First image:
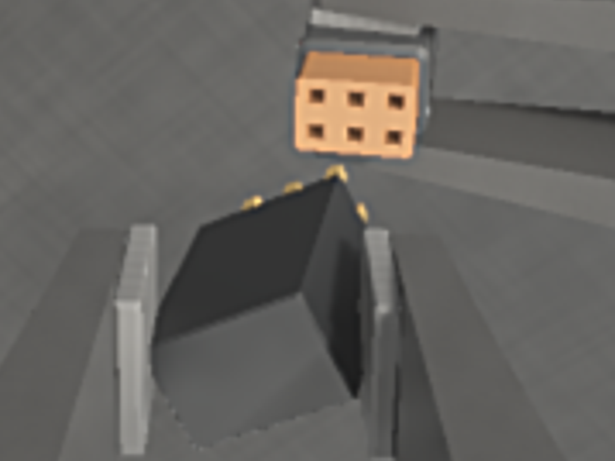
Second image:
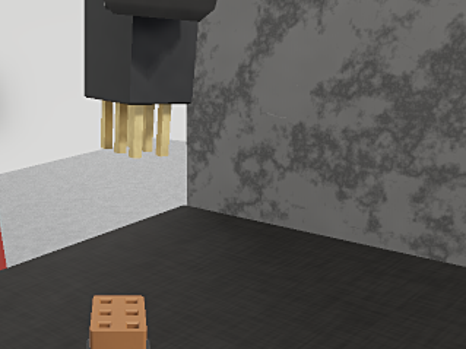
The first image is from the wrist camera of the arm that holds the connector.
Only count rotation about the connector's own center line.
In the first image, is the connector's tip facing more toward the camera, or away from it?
away
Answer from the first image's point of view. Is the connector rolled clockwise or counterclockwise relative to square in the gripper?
counterclockwise
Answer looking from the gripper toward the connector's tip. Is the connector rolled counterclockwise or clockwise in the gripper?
counterclockwise
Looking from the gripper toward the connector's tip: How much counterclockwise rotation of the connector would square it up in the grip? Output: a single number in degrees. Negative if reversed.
-28
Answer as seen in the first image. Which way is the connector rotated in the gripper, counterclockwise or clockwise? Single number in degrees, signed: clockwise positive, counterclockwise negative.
-28
